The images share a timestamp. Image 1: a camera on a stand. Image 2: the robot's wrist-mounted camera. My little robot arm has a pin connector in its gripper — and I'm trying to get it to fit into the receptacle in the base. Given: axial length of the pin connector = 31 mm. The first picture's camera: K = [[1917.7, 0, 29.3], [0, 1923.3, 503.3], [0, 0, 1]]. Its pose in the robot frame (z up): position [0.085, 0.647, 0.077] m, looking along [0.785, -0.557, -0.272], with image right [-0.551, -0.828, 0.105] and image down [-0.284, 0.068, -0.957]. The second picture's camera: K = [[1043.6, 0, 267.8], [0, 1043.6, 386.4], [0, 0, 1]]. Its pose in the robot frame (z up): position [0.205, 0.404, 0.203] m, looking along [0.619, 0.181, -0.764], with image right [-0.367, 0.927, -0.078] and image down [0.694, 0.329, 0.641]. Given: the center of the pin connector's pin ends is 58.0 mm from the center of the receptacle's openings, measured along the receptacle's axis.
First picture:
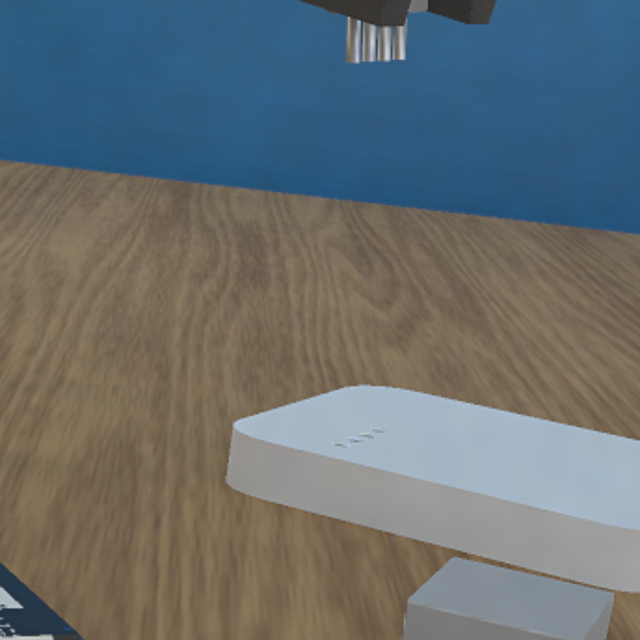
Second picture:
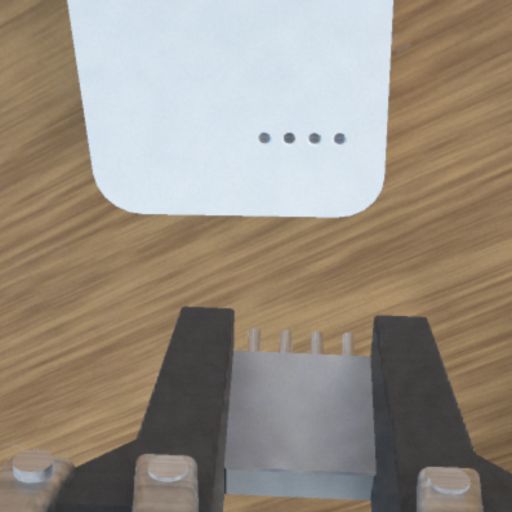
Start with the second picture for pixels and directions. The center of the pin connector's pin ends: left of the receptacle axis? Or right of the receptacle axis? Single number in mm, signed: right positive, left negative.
3.6
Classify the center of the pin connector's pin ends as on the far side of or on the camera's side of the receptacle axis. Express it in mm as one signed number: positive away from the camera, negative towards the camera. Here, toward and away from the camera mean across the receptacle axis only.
5.3
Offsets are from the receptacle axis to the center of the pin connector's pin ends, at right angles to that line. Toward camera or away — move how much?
5.3 mm toward the camera.
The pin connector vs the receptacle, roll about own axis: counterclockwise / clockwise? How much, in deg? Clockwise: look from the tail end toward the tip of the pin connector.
Clockwise, 4°
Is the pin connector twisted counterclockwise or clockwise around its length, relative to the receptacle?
Clockwise
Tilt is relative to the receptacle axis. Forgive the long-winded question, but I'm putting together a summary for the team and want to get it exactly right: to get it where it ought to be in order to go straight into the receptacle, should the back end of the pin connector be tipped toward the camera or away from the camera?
Toward
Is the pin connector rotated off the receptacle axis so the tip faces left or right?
Left
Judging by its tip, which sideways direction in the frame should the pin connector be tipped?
Right
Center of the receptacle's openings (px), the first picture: [360, 437]
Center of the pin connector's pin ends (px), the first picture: [376, 61]
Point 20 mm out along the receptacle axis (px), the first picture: [379, 313]
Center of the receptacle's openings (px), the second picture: [301, 139]
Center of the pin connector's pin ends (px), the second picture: [301, 334]
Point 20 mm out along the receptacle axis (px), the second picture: [296, 188]
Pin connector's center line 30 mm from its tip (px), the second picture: [299, 478]
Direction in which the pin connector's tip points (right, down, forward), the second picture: [0.03, -0.72, 0.70]
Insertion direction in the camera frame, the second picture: [0.08, -0.64, 0.76]
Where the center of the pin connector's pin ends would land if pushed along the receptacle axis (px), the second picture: [316, 164]
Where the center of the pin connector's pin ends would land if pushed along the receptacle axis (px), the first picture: [320, 432]
